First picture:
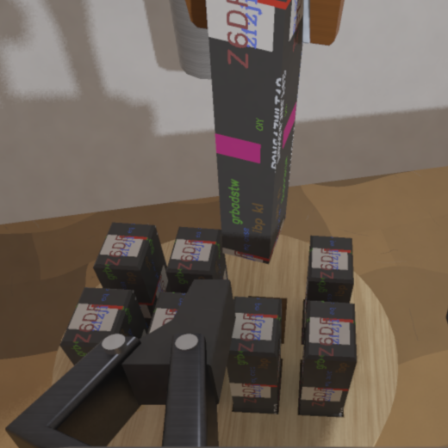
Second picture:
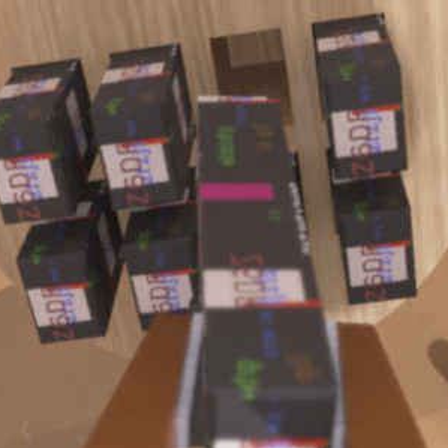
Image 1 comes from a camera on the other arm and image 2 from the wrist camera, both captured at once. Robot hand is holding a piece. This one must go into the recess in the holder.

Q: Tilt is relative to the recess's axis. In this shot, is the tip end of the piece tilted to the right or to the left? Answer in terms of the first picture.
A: It's tilted to the left.
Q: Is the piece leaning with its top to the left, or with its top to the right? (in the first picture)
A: Top to the right
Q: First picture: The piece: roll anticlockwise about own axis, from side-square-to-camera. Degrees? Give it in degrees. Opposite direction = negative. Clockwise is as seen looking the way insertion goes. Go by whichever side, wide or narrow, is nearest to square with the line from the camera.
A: -15.2
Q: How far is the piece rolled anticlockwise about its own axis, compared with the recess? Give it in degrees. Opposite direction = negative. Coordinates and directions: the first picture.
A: -10.4
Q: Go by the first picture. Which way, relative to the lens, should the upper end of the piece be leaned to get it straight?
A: Away from the lens
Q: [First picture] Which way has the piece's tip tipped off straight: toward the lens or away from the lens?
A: Away from the lens, by 3.5°.
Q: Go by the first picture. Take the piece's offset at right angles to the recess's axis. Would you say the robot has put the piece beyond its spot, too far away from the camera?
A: Yes
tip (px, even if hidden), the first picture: (255, 236)
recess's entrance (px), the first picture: (265, 318)
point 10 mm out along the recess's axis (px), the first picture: (265, 302)
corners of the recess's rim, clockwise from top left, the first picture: (248, 295), (287, 298), (284, 343), (241, 341)
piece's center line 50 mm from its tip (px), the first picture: (259, 76)
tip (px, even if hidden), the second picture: (236, 148)
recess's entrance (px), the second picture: (252, 82)
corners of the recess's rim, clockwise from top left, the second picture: (208, 38), (281, 27), (294, 125), (225, 135)
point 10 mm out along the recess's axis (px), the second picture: (252, 97)
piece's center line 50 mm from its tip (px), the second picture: (251, 293)
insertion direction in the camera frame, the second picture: [0.01, -0.53, 0.85]
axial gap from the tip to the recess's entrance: 41.1 mm
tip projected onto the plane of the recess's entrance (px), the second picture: (240, 78)
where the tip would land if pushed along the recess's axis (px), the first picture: (259, 315)
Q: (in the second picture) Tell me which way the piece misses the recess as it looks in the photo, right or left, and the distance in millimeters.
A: Left, 2.7 millimeters
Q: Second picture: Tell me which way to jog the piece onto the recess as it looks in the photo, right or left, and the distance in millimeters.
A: Right, 2.7 millimeters
